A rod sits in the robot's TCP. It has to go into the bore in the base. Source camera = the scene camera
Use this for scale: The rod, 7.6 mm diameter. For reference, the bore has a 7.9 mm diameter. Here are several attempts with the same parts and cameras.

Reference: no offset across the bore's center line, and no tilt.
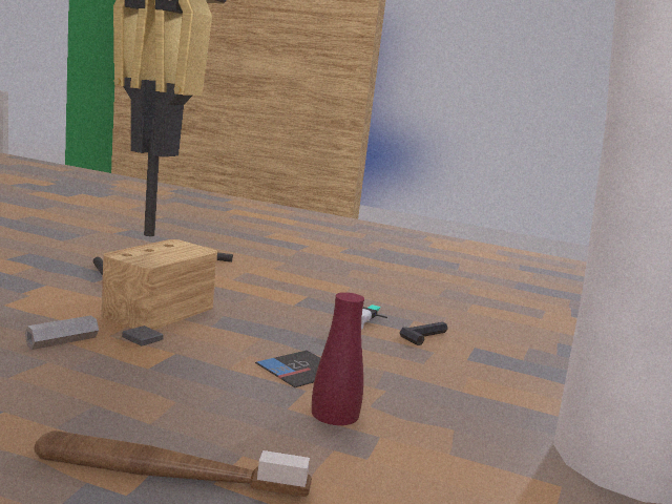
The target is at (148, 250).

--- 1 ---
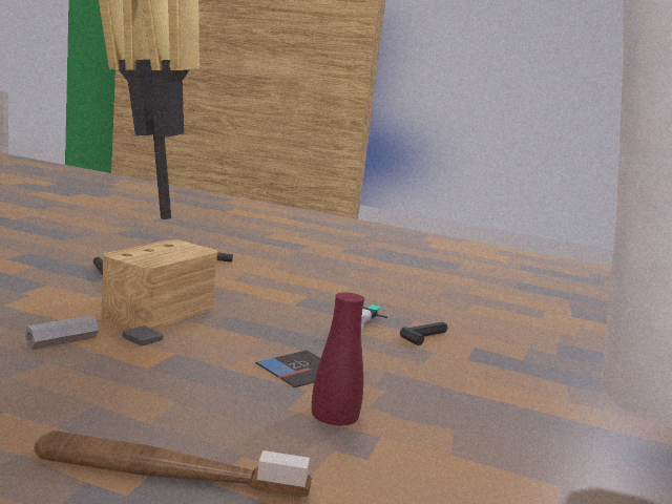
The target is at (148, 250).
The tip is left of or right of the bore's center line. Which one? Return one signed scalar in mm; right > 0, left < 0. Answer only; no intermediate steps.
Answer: 10.8
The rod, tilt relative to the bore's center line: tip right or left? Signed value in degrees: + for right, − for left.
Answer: 8
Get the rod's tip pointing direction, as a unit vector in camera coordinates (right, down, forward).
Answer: [0.02, 0.95, 0.30]
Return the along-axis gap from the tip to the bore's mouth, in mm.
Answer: 25.9

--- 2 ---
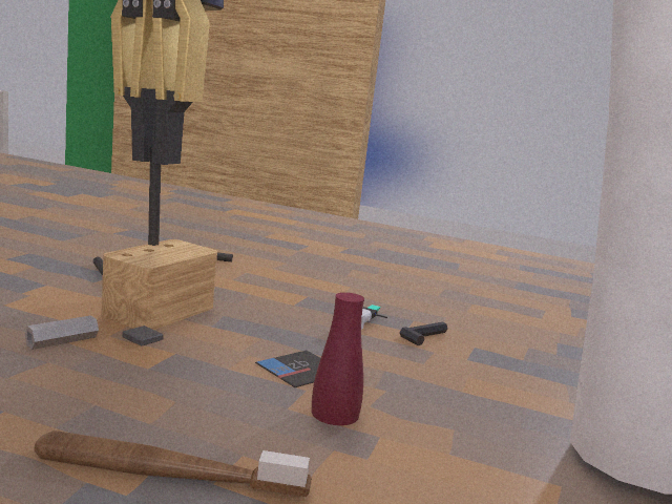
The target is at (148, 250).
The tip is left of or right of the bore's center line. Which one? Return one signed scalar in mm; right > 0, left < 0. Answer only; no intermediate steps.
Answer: 3.2
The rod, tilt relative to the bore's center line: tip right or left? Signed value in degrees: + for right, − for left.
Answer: 2
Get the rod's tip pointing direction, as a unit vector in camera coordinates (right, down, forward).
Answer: [-0.08, 0.97, 0.22]
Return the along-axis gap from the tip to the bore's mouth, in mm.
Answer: 5.9

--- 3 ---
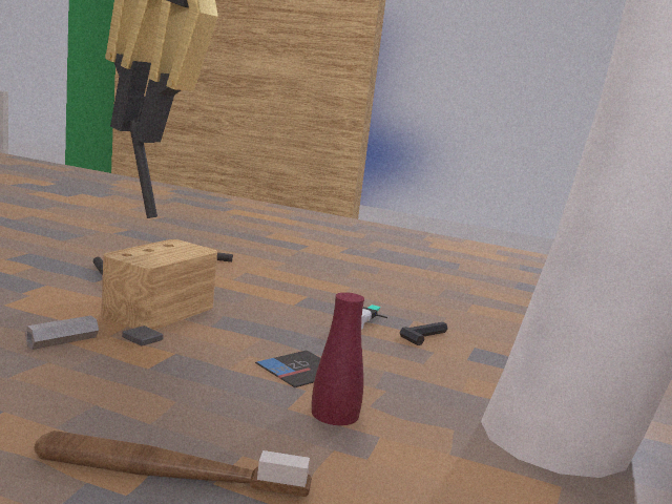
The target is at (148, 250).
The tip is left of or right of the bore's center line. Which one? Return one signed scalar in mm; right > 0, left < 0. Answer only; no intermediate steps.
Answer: 1.3
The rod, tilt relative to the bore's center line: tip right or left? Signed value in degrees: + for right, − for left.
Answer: 13
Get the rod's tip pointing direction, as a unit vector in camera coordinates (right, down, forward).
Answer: [0.16, 0.98, 0.10]
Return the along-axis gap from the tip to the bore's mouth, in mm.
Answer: 24.1

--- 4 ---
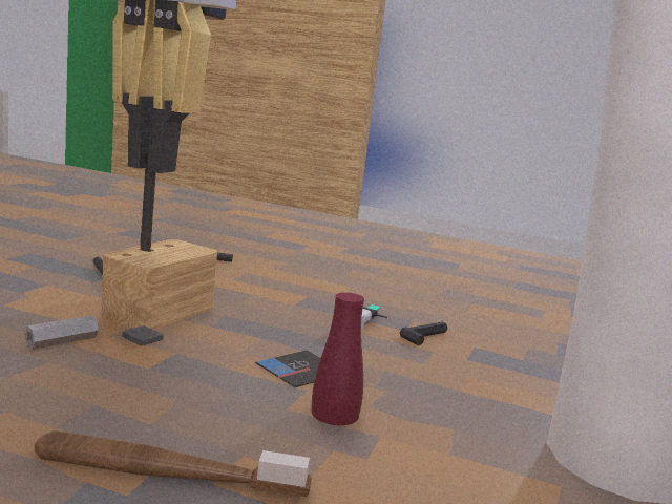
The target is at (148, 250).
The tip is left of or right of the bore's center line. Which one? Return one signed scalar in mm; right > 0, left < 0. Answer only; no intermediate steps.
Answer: -2.3
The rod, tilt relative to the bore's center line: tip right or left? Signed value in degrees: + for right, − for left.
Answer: -1
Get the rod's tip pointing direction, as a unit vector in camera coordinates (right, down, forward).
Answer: [-0.13, 0.96, 0.25]
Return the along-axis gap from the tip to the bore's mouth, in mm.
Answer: 0.2

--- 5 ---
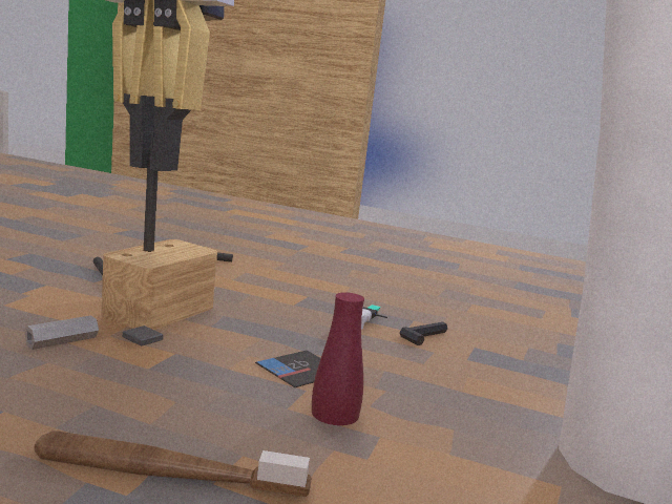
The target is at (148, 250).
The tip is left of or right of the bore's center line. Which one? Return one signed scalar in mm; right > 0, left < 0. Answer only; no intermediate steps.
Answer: 0.0
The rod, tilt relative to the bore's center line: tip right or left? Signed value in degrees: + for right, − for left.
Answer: 0
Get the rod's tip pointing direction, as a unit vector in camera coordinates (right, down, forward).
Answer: [-0.11, 0.97, 0.23]
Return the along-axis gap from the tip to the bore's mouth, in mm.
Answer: 0.6

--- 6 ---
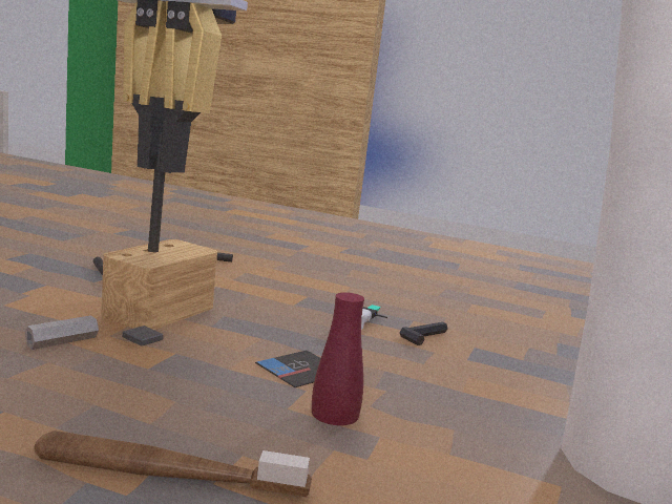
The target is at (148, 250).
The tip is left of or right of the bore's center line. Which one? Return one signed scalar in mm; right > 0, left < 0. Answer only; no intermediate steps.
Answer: 3.2
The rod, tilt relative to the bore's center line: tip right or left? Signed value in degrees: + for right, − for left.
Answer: -2
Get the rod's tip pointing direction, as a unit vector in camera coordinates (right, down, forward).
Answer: [-0.13, 0.97, 0.19]
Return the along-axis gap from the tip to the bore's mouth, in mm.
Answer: 0.3

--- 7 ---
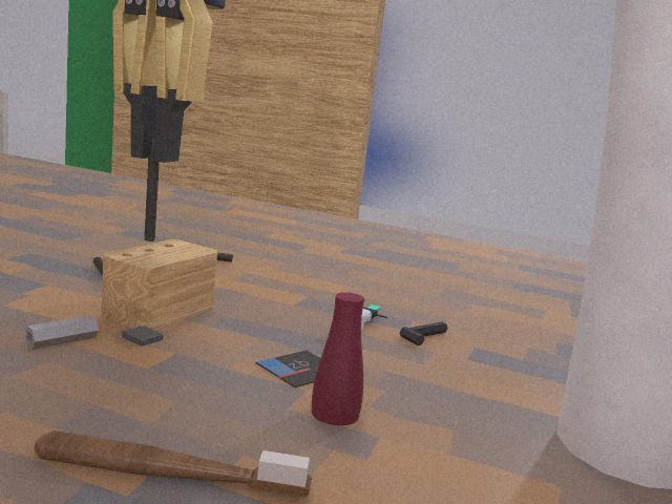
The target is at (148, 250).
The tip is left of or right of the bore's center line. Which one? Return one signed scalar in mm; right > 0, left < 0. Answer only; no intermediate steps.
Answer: 0.3
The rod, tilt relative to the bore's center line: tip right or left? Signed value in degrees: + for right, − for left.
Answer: 0
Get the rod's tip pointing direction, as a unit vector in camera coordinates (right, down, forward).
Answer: [-0.11, 0.96, 0.24]
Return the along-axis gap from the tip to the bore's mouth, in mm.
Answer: 7.2
